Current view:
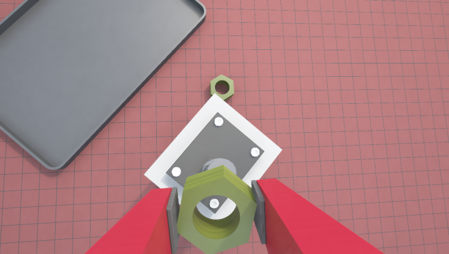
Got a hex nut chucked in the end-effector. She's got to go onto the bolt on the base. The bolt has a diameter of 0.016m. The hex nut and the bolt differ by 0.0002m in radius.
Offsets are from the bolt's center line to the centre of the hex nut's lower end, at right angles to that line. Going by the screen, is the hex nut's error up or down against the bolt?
The error is down on the screen.
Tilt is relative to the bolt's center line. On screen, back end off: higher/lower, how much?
Lower, 17.3°
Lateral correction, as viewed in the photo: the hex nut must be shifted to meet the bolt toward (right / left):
Right
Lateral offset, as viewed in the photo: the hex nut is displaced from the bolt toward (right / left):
Left
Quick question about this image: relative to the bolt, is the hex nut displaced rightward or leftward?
It's displaced leftward.
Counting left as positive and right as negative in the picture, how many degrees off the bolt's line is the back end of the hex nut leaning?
4.2°
